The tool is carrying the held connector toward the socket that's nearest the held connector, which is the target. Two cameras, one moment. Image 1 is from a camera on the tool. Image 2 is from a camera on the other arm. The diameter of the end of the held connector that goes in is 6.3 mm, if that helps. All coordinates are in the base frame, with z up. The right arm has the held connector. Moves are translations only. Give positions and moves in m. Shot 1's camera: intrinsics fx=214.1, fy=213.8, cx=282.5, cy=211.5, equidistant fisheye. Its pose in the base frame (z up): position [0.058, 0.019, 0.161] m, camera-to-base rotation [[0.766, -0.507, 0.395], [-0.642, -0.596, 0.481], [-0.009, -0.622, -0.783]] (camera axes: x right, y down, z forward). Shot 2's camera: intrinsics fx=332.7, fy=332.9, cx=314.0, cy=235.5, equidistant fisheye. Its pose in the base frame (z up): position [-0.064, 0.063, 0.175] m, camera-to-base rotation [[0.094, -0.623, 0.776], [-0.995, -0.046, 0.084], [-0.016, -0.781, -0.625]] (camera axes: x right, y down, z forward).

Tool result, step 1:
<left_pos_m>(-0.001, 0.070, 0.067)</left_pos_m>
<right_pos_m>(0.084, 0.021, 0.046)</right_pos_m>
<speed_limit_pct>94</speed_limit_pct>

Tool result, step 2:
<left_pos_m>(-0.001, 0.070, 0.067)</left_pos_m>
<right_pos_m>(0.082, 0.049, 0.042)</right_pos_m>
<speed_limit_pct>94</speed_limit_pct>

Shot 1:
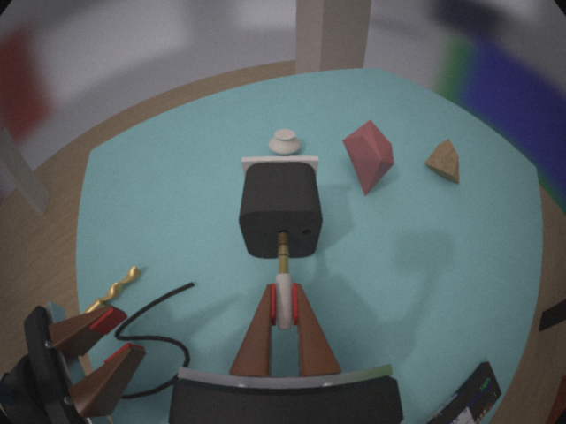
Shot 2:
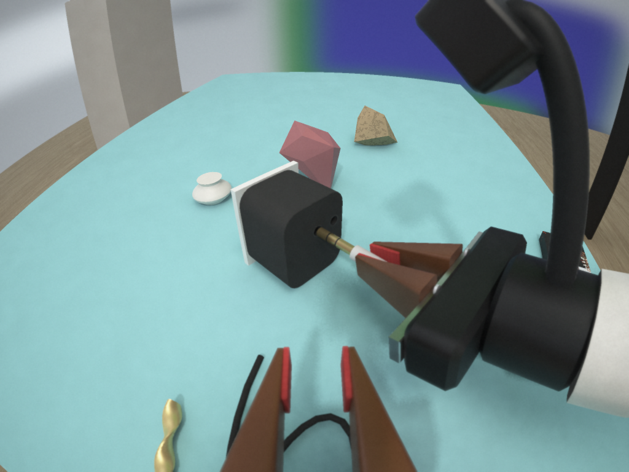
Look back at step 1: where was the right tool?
(0.084, 0.021, 0.046)
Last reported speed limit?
94%
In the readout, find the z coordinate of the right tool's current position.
0.042 m
